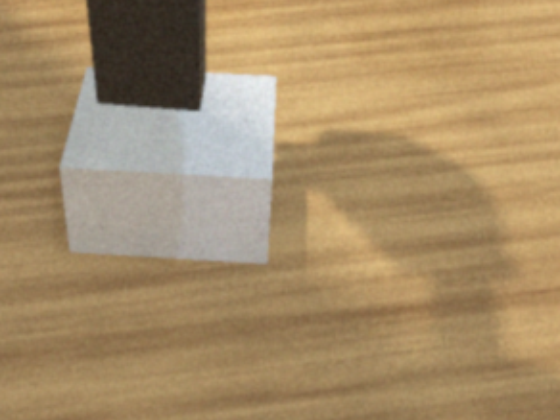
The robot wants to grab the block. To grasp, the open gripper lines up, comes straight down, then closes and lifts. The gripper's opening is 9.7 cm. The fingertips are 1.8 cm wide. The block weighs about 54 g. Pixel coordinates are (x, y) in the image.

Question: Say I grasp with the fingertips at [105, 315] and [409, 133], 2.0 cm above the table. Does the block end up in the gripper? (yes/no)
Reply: no
